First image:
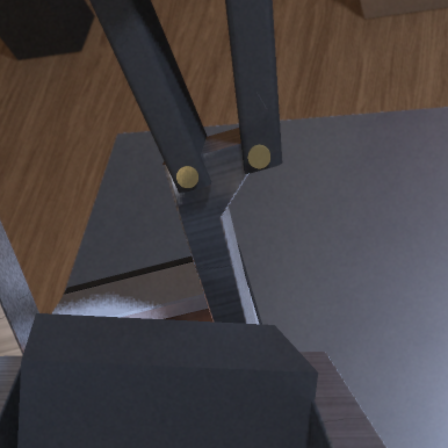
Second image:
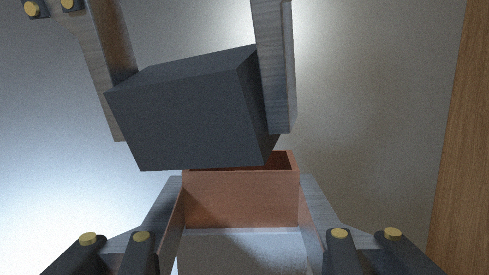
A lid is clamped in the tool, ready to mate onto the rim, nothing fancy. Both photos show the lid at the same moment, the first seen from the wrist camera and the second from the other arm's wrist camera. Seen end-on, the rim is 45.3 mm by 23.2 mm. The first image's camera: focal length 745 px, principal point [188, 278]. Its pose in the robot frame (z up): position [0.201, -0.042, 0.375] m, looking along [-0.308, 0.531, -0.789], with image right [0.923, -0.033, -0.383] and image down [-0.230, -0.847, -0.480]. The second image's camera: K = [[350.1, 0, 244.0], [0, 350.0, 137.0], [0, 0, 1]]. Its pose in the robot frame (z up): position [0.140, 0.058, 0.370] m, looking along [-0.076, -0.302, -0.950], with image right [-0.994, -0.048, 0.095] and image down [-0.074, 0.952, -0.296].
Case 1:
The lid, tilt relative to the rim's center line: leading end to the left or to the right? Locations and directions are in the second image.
Right
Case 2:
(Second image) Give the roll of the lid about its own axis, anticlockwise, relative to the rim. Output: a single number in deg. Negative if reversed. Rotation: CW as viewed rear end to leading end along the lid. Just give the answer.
-22
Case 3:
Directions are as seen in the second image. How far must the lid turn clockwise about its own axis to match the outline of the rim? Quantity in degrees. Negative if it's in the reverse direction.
-22
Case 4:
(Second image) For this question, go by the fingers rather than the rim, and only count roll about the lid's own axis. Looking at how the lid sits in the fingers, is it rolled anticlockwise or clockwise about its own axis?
Clockwise
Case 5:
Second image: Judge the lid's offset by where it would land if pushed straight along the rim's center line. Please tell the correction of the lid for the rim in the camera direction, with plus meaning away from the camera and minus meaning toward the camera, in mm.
+12 mm
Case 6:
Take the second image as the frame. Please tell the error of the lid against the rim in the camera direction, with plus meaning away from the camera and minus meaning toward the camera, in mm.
-12 mm
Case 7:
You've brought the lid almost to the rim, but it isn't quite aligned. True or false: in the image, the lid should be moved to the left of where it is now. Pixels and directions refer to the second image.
False
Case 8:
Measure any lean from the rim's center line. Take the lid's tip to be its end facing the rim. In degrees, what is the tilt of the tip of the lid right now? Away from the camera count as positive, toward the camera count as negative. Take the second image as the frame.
+6°
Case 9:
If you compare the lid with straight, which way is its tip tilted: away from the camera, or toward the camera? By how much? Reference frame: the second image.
Away from the camera, 6 degrees
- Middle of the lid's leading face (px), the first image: [153, 381]
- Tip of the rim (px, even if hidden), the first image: [136, 415]
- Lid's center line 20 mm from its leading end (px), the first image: [161, 417]
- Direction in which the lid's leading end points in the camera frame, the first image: [-0.12, -0.20, 0.97]
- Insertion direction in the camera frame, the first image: [0.10, -0.38, 0.92]
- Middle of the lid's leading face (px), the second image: [213, 148]
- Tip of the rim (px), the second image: [240, 160]
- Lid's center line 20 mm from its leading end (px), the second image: [195, 99]
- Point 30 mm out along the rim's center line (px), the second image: [239, 88]
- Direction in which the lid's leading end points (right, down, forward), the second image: [0.27, 0.87, 0.42]
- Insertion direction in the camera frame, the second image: [0.01, 0.95, 0.32]
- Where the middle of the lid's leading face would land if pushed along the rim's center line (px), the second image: [214, 173]
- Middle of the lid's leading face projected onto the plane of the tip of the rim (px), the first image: [159, 358]
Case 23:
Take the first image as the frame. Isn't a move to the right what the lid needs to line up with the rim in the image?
No
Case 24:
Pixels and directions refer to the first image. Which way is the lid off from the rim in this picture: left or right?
right
